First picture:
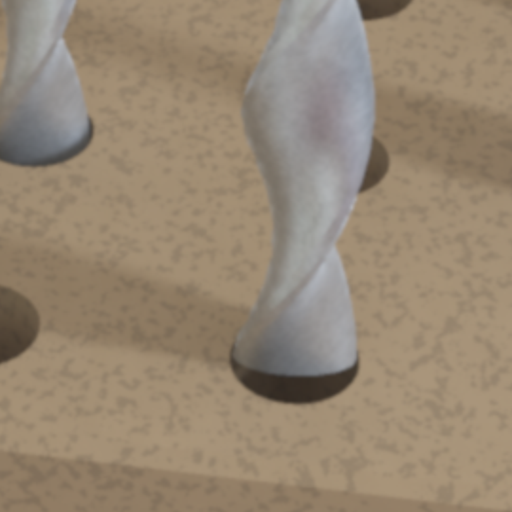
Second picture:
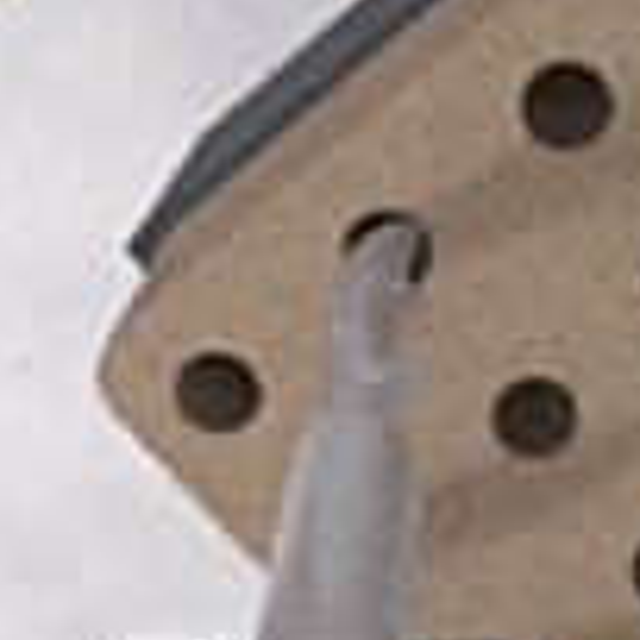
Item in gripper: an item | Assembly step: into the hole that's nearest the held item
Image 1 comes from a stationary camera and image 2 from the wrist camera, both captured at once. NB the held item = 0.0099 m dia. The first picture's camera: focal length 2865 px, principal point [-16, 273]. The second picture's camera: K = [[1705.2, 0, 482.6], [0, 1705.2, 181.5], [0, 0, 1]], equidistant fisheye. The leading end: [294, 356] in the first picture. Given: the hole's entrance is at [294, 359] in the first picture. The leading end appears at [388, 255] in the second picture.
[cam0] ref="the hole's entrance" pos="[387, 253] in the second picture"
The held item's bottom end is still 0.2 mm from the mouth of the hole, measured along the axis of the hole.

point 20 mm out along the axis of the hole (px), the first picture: [304, 164]
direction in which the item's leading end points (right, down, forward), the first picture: [0.03, 0.75, 0.66]
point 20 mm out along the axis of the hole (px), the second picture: [379, 308]
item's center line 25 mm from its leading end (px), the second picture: [378, 325]
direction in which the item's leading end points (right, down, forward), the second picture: [-0.01, -0.23, 0.97]
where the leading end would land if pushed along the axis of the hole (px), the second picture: [388, 254]
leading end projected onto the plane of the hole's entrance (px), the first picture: [294, 358]

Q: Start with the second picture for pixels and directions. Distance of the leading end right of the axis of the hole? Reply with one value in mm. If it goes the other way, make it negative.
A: +0.2
